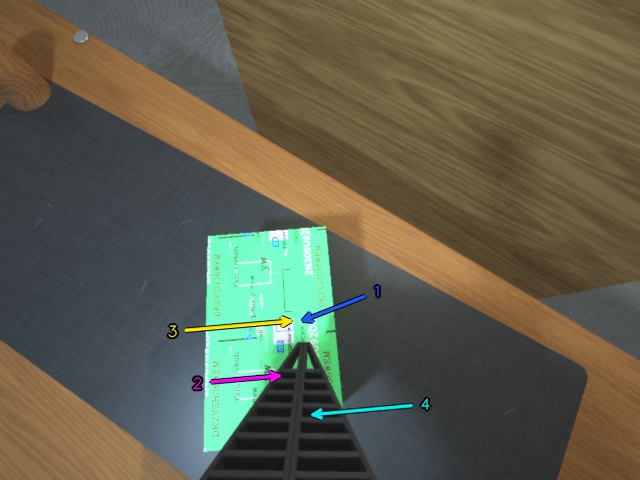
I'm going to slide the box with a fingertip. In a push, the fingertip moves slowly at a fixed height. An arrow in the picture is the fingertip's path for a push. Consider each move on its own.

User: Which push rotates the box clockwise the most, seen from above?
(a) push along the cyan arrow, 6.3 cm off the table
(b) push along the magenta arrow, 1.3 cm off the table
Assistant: (a)
